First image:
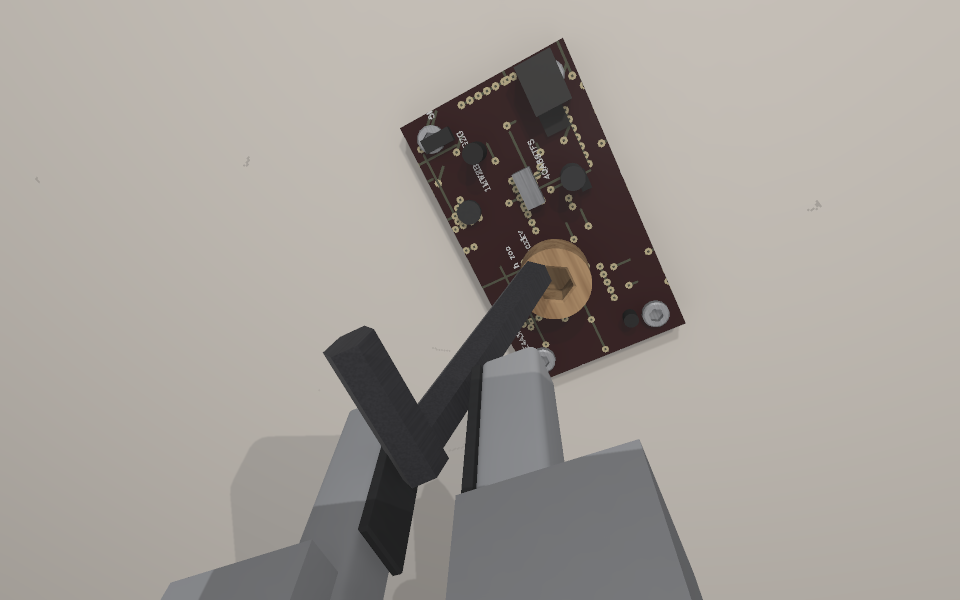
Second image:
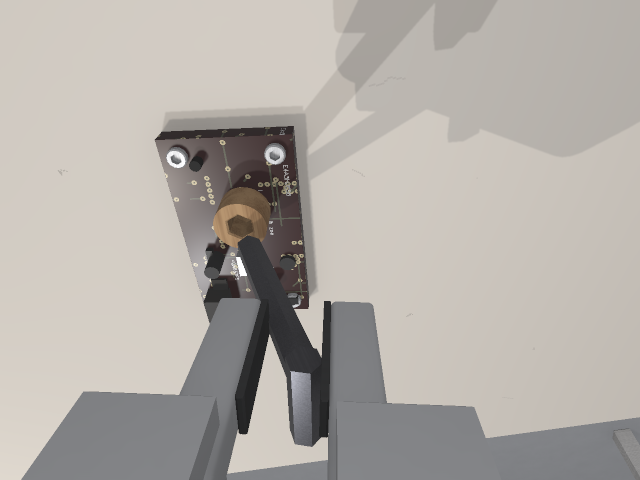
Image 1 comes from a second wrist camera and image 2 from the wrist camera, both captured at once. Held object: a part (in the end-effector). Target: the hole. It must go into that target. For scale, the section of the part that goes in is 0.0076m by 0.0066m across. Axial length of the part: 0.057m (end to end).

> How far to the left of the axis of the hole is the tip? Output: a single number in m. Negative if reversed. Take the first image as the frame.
0.004

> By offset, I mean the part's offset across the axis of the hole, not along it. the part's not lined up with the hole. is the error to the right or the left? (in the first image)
to the left

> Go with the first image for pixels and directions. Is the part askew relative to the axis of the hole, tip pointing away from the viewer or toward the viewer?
toward

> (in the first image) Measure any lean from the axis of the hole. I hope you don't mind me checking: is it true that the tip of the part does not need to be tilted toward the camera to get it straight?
Yes

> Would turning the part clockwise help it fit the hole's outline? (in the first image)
No.

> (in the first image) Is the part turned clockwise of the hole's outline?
Yes.

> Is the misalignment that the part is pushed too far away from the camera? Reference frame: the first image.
No

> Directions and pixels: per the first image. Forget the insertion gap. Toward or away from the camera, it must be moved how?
Away from the camera
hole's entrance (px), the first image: (554, 284)
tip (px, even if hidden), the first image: (535, 275)
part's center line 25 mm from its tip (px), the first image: (490, 339)
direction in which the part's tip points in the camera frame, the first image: [0.40, -0.50, 0.77]
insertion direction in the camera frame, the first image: [0.12, -0.31, 0.94]
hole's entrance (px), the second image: (240, 227)
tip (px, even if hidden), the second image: (248, 245)
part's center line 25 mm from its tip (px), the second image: (269, 292)
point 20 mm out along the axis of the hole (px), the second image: (226, 269)
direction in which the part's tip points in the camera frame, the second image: [-0.35, -0.48, 0.81]
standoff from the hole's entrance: 0.003 m
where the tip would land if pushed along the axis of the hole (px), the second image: (250, 238)
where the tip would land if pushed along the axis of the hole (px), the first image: (535, 271)
